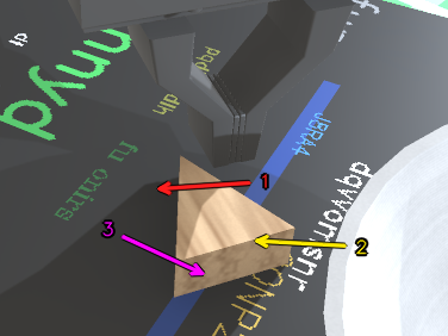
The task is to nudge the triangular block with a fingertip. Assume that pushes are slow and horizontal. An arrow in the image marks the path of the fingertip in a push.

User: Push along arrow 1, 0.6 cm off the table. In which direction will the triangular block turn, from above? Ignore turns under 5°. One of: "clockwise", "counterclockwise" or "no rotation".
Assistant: counterclockwise
